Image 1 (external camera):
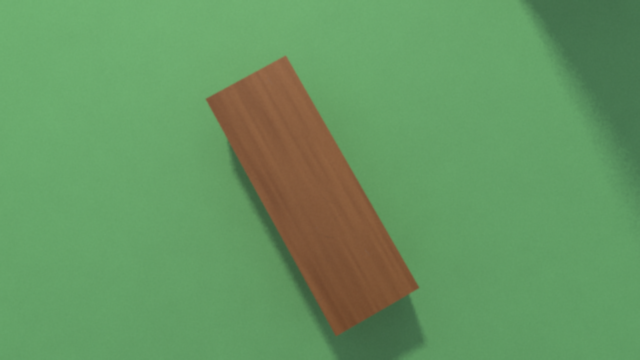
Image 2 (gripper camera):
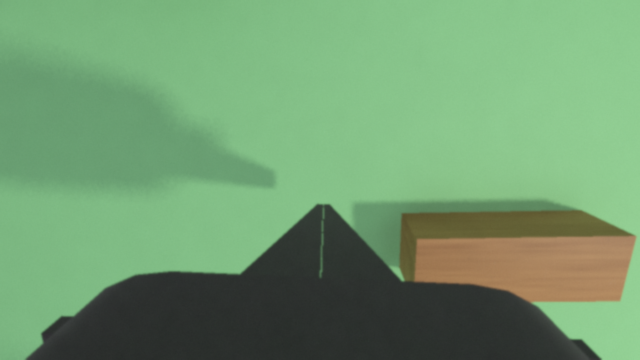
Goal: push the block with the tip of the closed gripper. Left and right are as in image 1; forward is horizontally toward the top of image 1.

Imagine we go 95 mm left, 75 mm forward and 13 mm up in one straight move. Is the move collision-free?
Yes
